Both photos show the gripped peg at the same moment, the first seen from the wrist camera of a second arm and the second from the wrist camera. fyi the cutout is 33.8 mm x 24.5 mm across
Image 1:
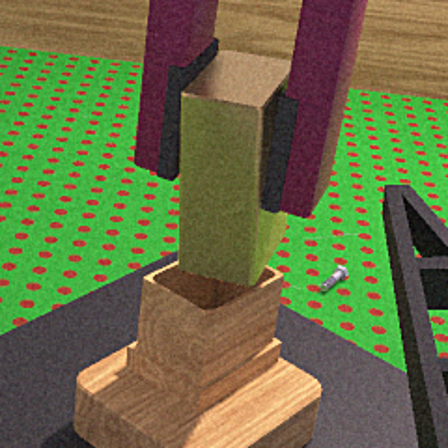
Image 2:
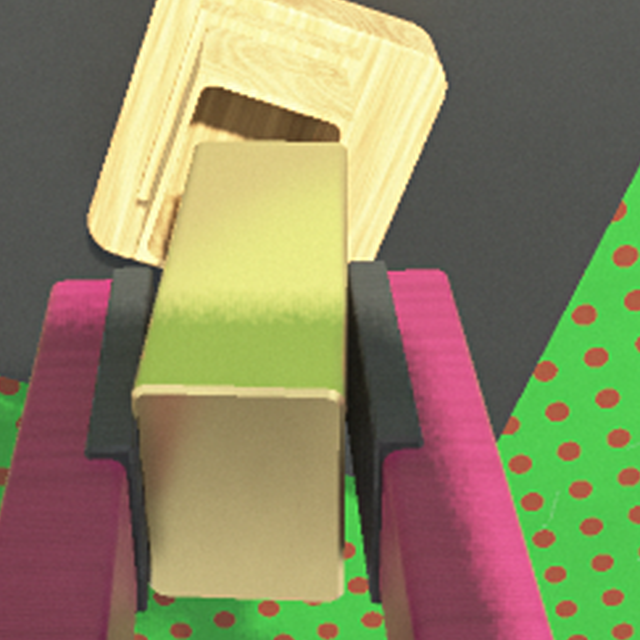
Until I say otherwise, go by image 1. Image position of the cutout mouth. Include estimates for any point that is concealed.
(214, 276)
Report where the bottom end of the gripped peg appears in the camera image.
(233, 251)
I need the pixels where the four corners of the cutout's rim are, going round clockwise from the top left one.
(149, 277), (220, 242), (278, 274), (208, 312)
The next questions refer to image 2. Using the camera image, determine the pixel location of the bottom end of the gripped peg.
(272, 230)
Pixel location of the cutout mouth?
(242, 192)
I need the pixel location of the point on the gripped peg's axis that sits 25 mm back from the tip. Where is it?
(261, 326)
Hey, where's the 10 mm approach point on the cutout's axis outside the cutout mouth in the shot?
(240, 219)
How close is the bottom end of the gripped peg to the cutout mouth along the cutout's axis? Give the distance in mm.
11.4 mm
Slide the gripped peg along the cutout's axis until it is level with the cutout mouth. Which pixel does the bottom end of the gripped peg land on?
(273, 198)
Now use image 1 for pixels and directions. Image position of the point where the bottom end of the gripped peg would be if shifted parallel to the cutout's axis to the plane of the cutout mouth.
(228, 282)
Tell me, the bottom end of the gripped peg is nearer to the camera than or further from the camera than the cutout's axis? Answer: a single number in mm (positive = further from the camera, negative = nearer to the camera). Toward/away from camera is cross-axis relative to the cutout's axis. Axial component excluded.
-2.7
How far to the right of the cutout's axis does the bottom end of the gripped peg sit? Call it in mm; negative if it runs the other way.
4.6
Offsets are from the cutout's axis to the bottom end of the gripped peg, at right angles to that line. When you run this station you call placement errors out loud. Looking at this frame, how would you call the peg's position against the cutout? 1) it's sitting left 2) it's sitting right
2
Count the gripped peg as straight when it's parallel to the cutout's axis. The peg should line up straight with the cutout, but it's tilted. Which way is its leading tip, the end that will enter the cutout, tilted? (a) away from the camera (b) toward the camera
a
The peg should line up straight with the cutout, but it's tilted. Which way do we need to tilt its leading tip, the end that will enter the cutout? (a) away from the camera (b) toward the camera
b
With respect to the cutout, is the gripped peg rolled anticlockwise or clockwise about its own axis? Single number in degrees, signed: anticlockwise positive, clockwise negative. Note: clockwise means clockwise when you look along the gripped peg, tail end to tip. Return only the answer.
20.2
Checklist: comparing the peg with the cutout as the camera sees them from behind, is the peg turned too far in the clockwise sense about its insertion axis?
No
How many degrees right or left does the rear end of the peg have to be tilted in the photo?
4.6° right.
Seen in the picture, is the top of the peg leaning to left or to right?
left
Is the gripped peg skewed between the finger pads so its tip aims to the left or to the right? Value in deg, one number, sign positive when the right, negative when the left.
5.5
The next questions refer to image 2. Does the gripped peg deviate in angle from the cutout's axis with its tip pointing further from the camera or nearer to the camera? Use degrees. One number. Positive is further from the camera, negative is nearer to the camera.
-4.9
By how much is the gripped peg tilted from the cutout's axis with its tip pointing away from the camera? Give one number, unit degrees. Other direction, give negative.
-4.9
